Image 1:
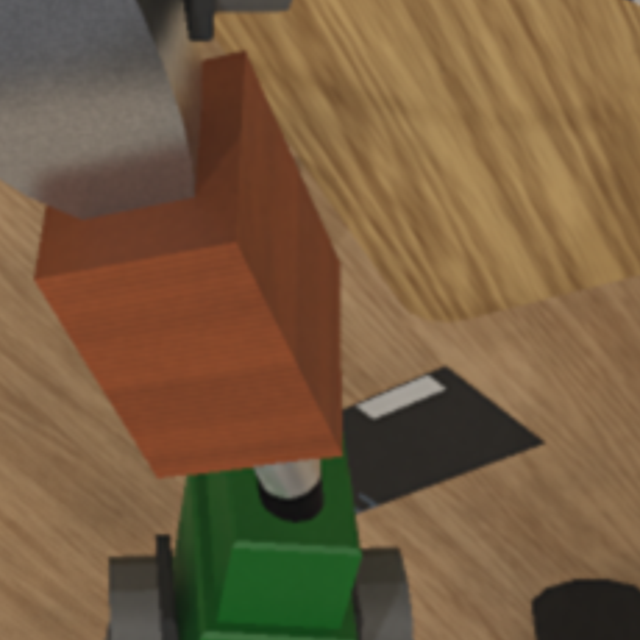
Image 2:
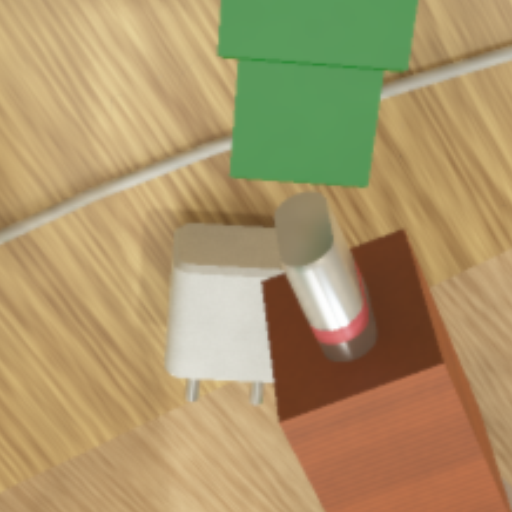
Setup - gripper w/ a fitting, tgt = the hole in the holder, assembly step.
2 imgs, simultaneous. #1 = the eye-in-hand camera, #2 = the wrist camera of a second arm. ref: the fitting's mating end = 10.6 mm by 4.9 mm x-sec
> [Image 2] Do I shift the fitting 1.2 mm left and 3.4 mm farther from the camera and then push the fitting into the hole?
Not yet. Swing the fitting's tail end 26° left, pivoting on its tip. Turn it 7° counterclockwise, as seen from its tail end. Then make that move, and guide it straight in.
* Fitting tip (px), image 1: (292, 445)
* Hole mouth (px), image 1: (287, 468)
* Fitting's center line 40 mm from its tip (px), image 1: (110, 100)
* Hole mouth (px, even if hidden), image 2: (298, 127)
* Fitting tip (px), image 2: (303, 227)
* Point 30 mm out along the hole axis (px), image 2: (271, 395)
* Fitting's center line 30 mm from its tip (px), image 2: (416, 471)
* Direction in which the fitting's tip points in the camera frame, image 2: [-0.35, -0.82, -0.46]
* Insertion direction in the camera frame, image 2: [0.09, -0.86, -0.50]
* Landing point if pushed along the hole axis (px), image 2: (311, 152)
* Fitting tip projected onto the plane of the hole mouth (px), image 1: (279, 500)
